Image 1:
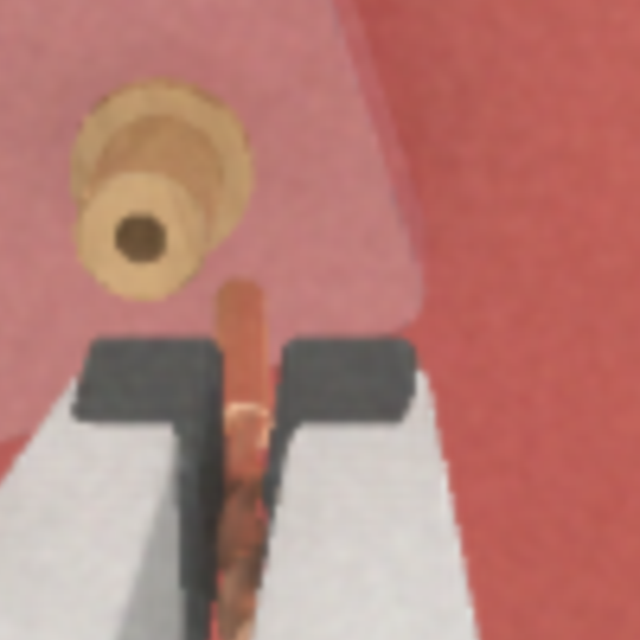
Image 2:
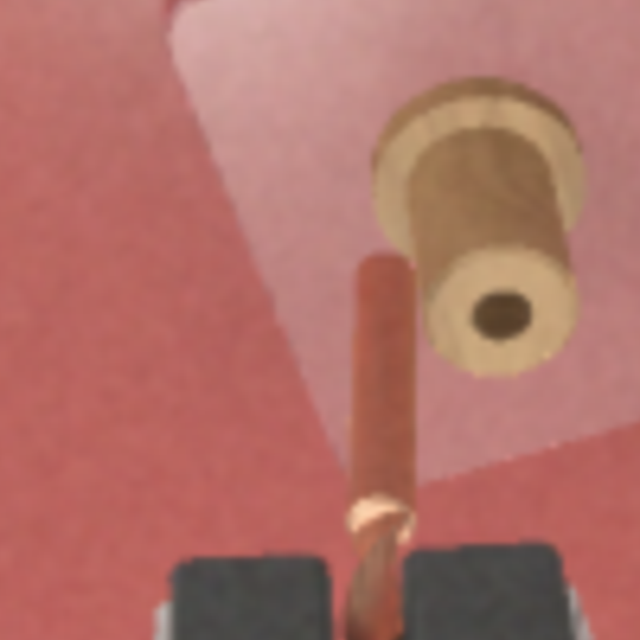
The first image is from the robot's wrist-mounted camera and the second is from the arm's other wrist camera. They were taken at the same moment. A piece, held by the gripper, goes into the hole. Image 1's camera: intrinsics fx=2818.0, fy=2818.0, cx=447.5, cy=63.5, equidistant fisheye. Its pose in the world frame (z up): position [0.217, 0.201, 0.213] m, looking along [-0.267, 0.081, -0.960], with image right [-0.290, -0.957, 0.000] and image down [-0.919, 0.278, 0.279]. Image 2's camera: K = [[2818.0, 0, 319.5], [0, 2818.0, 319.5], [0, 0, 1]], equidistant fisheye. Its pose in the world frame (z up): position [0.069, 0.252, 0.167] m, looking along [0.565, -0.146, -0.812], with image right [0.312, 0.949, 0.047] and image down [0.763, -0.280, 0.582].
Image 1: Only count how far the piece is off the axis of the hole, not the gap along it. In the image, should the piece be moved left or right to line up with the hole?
Left
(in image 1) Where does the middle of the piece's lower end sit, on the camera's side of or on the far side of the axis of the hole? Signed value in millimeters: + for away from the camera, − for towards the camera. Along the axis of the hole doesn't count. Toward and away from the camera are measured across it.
2.1
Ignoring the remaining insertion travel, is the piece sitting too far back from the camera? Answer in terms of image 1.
Yes.
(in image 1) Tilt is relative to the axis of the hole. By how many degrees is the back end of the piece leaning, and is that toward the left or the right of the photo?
4°, toward the right.
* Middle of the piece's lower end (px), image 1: (240, 299)
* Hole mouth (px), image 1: (140, 238)
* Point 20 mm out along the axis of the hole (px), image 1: (106, 351)
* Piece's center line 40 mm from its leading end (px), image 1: (247, 565)
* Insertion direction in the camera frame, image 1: [0.00, -0.28, 0.96]
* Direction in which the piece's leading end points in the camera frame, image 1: [-0.08, -0.28, 0.96]
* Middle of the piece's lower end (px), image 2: (386, 273)
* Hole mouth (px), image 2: (501, 315)
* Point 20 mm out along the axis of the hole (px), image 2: (540, 542)
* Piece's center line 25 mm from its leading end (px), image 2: (379, 568)
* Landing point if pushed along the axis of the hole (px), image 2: (385, 264)
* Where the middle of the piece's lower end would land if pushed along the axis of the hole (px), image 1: (241, 294)
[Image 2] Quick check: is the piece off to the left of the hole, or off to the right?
It's off to the left.
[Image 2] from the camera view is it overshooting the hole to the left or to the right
to the left
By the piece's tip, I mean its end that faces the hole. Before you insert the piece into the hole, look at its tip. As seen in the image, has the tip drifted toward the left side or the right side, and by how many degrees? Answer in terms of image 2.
The right side, 4 degrees
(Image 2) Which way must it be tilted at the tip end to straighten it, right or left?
left
